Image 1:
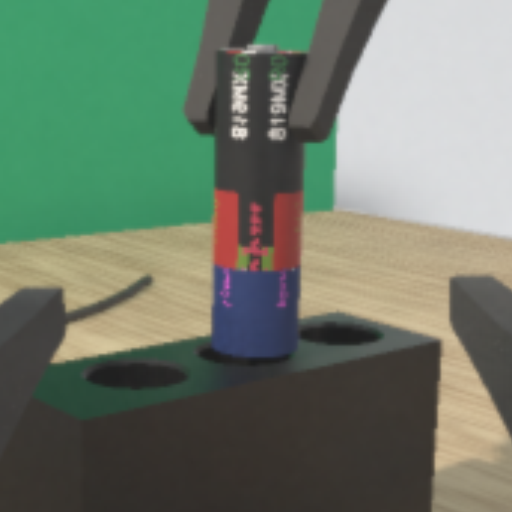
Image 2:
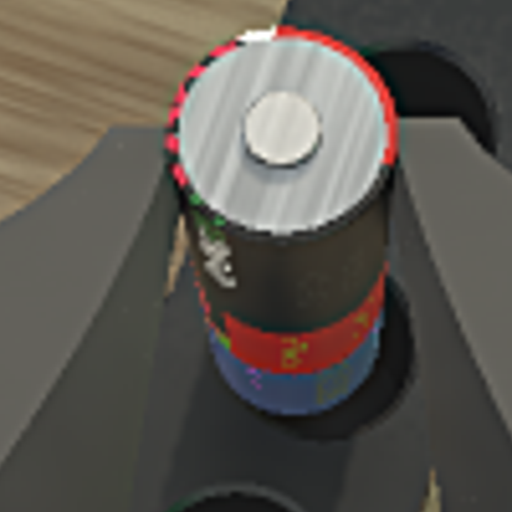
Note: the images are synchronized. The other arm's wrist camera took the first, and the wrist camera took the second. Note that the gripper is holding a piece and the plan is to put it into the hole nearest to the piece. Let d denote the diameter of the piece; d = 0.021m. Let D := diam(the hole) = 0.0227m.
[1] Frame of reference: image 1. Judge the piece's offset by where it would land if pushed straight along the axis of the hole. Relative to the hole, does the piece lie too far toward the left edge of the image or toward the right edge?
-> It lies too far toward the right edge.
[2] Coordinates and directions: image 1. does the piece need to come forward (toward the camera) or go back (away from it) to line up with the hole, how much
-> back, 3 mm
